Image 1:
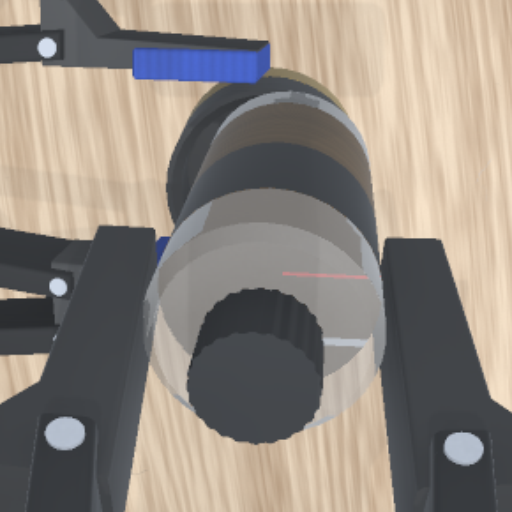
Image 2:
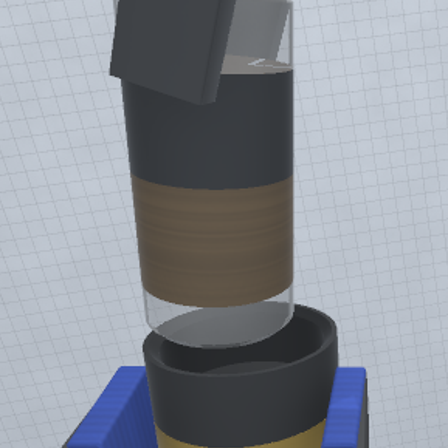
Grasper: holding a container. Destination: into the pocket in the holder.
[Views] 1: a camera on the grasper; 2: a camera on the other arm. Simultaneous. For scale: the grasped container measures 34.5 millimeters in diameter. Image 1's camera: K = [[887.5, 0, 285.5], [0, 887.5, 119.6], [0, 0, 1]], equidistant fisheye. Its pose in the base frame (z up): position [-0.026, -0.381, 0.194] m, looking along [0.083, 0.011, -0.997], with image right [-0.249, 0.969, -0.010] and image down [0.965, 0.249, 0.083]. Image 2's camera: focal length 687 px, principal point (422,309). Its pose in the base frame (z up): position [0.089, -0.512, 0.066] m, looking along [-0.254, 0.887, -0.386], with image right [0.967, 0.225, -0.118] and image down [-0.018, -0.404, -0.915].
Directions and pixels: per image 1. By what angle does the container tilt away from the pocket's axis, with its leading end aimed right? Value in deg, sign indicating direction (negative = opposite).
+3.9
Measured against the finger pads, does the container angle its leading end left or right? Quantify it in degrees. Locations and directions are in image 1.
Right, 3.6°
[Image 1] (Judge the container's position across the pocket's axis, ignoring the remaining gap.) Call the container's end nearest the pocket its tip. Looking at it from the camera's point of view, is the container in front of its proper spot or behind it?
front
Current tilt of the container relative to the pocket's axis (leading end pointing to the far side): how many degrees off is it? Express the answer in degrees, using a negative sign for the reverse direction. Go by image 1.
-4.3
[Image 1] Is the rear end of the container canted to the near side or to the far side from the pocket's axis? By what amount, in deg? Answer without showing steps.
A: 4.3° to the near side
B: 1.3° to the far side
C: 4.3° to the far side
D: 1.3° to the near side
C
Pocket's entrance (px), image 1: (268,190)
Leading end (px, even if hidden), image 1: (289,166)
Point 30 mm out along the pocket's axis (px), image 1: (267,235)
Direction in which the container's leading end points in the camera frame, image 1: [0.05, -0.28, 0.96]
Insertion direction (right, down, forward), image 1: [-0.01, -0.20, 0.98]
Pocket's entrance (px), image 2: (242,334)
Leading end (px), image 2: (221,318)
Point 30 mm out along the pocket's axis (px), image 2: (230,211)
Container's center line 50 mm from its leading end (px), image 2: (211,109)
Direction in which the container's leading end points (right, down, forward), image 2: [-0.08, 0.90, 0.43]
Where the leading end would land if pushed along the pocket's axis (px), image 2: (222,326)
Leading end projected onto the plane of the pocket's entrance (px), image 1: (289,164)
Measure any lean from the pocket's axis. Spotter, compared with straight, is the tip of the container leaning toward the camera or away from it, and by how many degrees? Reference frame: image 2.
Away from the camera, 4.9°
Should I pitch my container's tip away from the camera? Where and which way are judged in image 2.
No.
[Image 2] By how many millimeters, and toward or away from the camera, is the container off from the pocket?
6.0 mm away from the camera.
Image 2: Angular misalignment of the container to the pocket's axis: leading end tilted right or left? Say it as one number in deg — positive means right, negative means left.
-3.1
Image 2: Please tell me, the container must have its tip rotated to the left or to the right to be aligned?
To the right.
